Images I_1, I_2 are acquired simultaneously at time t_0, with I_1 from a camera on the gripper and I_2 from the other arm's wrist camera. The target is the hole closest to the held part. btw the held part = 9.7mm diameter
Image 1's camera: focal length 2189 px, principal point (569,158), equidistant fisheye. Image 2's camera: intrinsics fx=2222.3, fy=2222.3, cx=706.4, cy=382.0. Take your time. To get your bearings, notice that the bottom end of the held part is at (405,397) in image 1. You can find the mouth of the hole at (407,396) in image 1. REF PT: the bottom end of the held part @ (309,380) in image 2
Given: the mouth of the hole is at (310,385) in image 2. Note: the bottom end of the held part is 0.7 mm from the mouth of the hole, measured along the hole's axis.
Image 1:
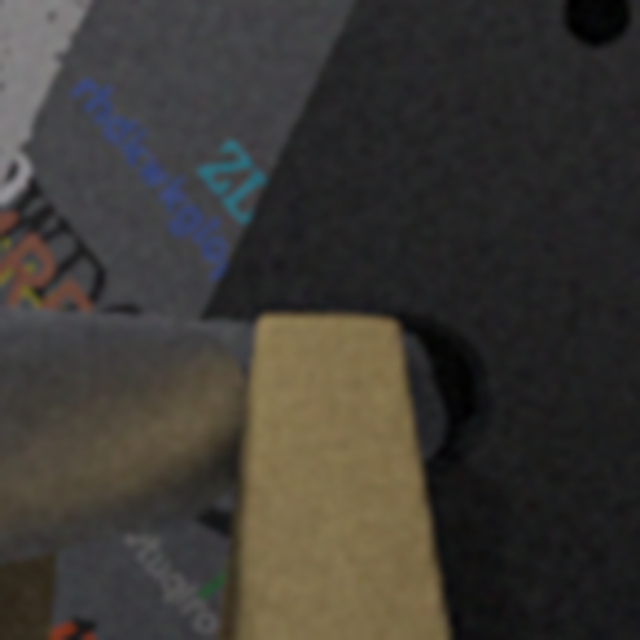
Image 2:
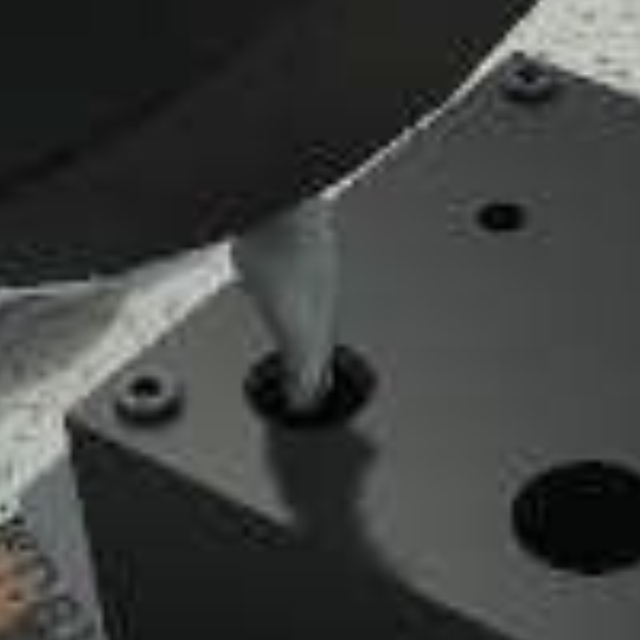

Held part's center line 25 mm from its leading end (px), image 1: (325,405)
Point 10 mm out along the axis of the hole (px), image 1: (393,412)
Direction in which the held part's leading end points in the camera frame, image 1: [0.13, 0.09, 0.99]
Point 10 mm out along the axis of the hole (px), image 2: (302,303)
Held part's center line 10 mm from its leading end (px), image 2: (292,291)
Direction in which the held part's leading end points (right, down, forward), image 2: [0.05, 0.81, 0.59]
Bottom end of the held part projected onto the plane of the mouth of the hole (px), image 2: (310,385)
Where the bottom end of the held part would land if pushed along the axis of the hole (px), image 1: (406,396)
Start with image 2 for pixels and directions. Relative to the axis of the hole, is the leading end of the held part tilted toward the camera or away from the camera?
Toward
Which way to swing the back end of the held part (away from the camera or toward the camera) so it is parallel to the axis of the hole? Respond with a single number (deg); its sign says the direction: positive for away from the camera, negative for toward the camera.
-6.5
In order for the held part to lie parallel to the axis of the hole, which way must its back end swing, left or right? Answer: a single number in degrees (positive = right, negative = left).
+4.4
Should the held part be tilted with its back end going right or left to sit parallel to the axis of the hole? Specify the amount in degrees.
4.4° right
